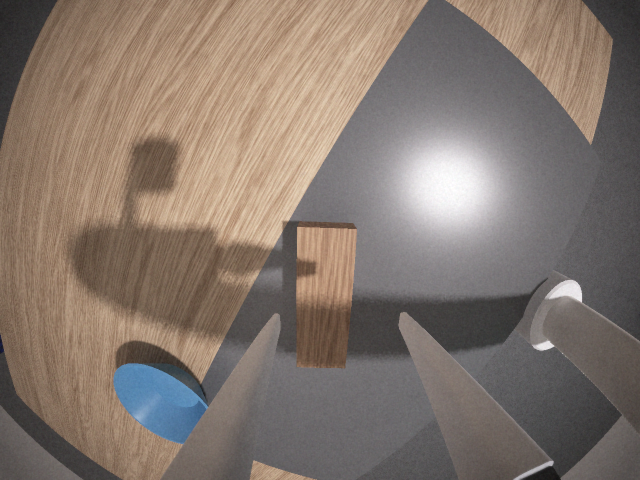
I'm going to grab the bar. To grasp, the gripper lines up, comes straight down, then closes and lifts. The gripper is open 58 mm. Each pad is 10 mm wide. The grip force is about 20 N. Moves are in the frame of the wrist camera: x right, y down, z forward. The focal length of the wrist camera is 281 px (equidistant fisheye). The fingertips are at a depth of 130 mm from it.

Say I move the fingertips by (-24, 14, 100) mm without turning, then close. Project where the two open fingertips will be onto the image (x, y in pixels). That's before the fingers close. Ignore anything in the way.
(268, 302) and (337, 303)

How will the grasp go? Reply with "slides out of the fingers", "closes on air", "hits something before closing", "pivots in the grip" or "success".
hits something before closing

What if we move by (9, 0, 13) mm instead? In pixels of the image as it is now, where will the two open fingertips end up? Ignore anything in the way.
(301, 314) and (408, 312)

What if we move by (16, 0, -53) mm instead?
(310, 371) and (485, 357)

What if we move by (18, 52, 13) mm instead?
(317, 399) and (415, 393)

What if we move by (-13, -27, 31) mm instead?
(264, 261) and (364, 261)
